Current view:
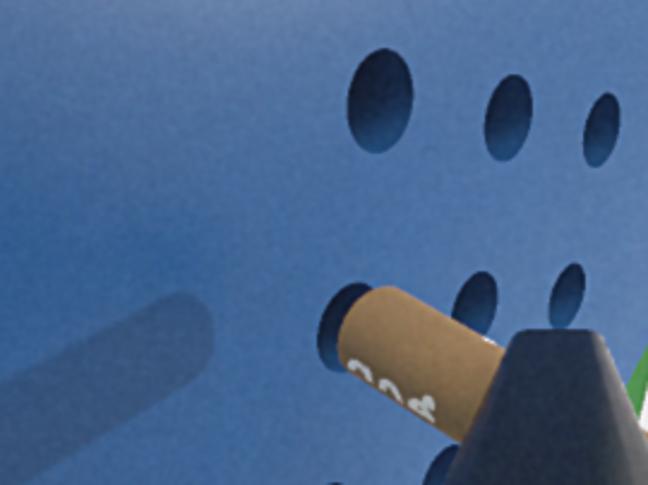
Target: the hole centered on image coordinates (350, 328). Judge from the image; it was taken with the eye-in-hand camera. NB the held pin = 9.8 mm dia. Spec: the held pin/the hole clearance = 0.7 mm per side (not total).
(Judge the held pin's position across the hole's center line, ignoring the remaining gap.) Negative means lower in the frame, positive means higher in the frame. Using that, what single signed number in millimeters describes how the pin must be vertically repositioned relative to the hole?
-0.6 mm
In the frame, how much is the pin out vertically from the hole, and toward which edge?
0.6 mm, toward the top edge
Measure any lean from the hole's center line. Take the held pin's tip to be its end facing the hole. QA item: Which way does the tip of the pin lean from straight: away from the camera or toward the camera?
The tip leans 5.0° away from the camera.
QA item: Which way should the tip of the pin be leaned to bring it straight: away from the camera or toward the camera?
The tip should be leaned 5.0° toward the camera.
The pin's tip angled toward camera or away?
away
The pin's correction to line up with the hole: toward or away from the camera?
Away
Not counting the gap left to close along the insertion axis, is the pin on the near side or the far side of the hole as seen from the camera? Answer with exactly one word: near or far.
near
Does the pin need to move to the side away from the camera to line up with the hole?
Yes
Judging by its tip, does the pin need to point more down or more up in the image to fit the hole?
down
